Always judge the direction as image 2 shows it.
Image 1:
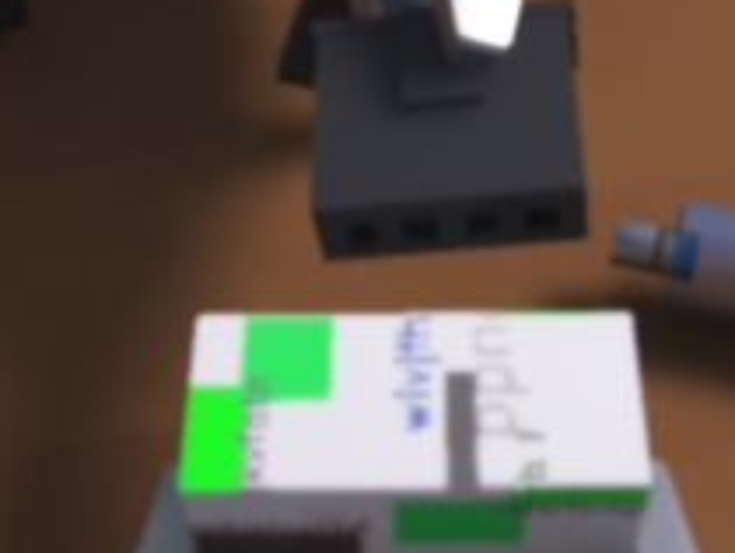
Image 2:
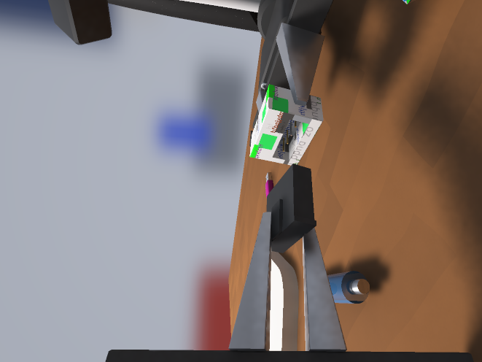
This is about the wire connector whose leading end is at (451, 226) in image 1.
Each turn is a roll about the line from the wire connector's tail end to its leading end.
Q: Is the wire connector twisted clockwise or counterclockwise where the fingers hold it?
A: Clockwise
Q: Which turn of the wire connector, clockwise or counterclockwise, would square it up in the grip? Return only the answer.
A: Counterclockwise
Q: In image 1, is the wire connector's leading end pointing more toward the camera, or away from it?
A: Toward
